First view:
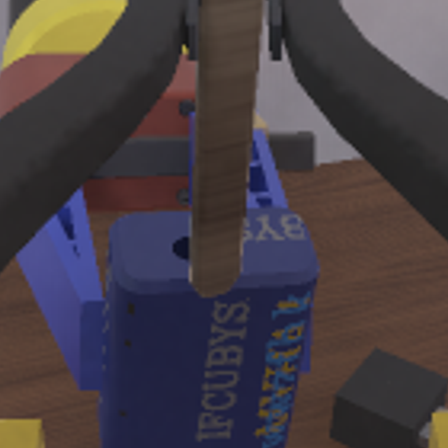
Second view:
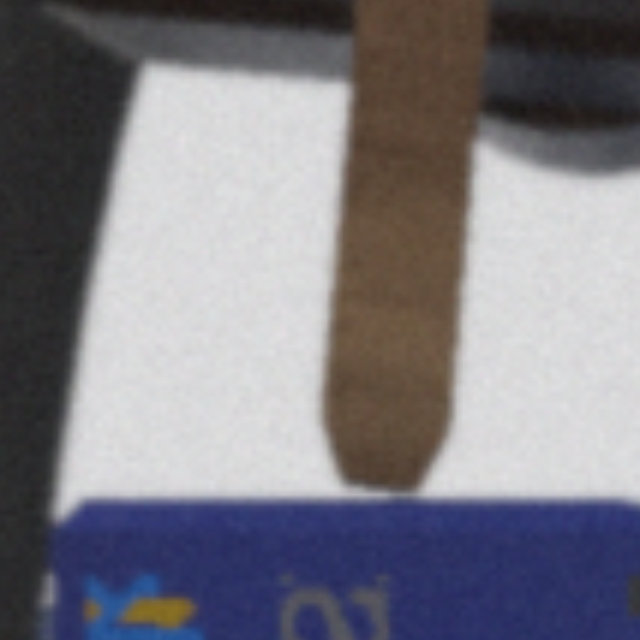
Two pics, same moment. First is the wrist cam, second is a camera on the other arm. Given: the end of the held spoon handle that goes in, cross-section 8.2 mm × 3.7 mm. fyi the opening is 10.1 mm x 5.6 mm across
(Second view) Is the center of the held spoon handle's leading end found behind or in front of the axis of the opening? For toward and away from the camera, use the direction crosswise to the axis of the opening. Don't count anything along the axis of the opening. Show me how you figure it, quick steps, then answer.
The second view: leading end at [379, 488], opening at [394, 499]
The first view: leading end at [214, 289], opening at [202, 247]
Let g be the gap along the axis, d the offset away from the second view's camera, and s the offset to the right in the second view
s ≈ -0.9 mm
In the second view it looks 0.7 mm out along the axis: 1.0 g + 0.01 d = 0.7
In the first view it looks -6.1 mm out along the axis: 0.74 g - 0.66 d - 0.11 s = -6.1
Solving: g = 0.6 mm, d = 10.1 mm
Answer: behind

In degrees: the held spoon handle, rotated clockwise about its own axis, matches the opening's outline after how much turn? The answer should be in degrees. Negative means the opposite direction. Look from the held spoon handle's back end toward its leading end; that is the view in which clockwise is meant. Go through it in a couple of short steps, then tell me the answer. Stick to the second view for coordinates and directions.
Across its leading end, its midline runs from [340, 482] to [419, 493]
Matched to the opening, that would run from [339, 484] to [420, 492]
So it's rolled about 10° anticlockwise
Answer: 10

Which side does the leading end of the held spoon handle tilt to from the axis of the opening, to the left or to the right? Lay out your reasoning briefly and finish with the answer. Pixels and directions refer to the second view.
Leading end at [379, 488]
20 mm back along its center line: [407, 173]
If it were straight, that would be at [380, 157]
The difference has a component of 27.1 px to the right
At about 16.54 px/mm, that's 27.1 / 16.54 = 1.6 mm
Its back end leans asin(1.6 / 20) = 5° that way, so its leading end points to the left
Answer: left

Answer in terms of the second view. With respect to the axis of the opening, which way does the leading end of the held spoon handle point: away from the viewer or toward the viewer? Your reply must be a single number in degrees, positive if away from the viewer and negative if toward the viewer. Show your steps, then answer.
If it were straight, the held spoon handle would be seen about 89° from end-on
It's seen about 102° from end-on
Its back end leans 102 - 89 = 13° away from the viewer, so its leading end points toward the viewer
Answer: -13
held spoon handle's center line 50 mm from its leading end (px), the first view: [227, 71]
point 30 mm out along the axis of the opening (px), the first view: [220, 98]
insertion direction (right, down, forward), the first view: [-0.11, 0.87, 0.48]
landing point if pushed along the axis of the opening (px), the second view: [379, 497]
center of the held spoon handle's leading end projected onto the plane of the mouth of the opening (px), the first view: [213, 292]

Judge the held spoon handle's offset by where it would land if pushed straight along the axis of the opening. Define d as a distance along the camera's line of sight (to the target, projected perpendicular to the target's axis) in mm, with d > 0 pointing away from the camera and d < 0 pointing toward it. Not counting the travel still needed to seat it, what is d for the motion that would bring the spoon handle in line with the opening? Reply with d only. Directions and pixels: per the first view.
9.7

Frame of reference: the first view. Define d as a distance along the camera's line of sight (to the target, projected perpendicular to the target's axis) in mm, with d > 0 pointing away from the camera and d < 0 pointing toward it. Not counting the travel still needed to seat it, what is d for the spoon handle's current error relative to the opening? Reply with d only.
-9.7

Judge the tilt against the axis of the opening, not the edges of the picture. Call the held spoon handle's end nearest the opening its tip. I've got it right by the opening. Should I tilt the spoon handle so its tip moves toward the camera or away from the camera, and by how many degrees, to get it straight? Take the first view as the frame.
Tip toward the camera, 14°

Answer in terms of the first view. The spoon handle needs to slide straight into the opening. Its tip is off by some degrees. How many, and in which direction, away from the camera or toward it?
14 degrees, away from the camera.
